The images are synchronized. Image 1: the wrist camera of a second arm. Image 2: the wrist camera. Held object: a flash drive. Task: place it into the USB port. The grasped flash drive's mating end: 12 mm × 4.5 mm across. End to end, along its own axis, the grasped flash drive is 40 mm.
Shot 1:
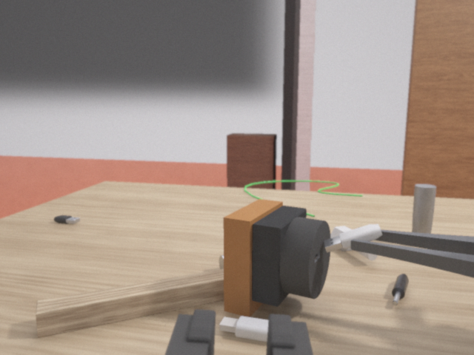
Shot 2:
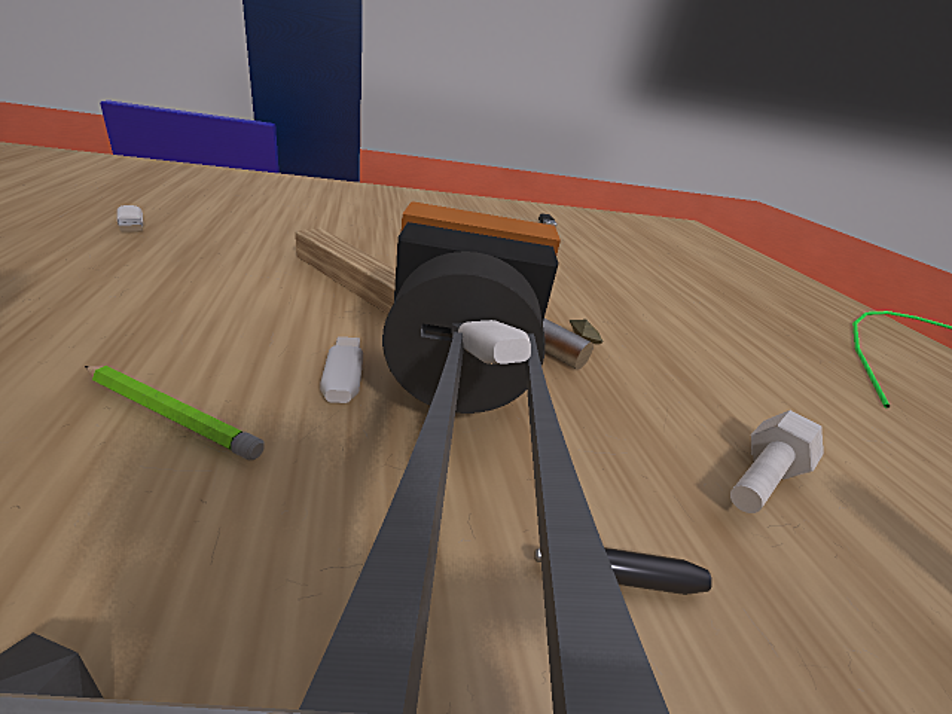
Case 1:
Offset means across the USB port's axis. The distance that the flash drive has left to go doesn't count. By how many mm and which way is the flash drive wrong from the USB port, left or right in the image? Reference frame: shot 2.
9.5 mm right

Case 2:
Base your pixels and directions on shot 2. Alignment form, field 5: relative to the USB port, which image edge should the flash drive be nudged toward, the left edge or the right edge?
Left edge

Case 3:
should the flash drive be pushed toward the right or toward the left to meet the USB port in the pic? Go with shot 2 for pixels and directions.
toward the left

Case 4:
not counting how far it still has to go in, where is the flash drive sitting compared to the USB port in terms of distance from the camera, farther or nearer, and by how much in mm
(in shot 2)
nearer, 5.0 mm

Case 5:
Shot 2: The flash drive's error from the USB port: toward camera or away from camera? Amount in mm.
Toward camera, 5.0 mm.

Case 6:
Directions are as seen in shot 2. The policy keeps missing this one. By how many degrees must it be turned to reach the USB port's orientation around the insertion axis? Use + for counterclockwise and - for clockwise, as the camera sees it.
-8.8°

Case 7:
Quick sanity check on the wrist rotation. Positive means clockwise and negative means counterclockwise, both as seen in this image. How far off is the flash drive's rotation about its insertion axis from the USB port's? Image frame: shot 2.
-8.8°

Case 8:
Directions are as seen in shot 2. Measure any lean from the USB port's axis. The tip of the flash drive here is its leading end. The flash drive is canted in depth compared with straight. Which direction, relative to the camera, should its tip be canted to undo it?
Toward the camera

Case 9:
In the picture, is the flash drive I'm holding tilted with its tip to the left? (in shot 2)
Yes
